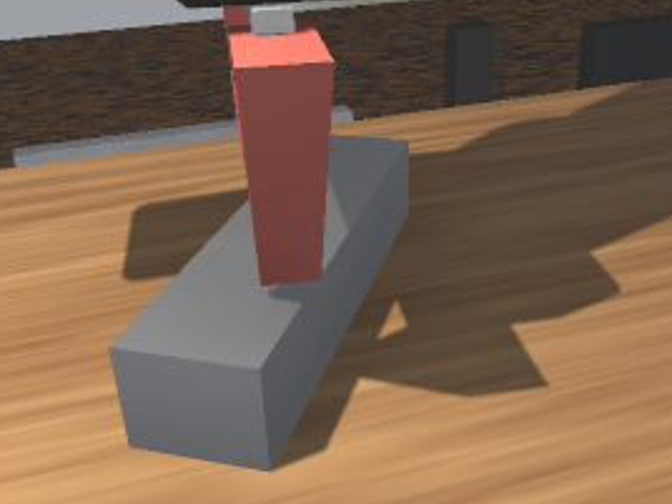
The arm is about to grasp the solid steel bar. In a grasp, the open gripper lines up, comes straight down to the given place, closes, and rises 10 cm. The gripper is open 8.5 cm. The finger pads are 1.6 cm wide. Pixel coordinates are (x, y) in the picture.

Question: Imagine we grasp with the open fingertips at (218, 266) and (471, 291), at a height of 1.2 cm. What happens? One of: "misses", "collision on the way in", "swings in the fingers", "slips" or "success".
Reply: success
